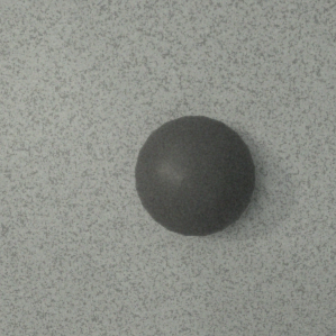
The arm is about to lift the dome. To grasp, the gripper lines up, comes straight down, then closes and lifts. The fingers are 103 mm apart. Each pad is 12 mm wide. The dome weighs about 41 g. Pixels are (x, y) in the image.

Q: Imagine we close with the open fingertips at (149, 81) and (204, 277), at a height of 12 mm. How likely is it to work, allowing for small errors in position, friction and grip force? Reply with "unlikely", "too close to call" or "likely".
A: too close to call
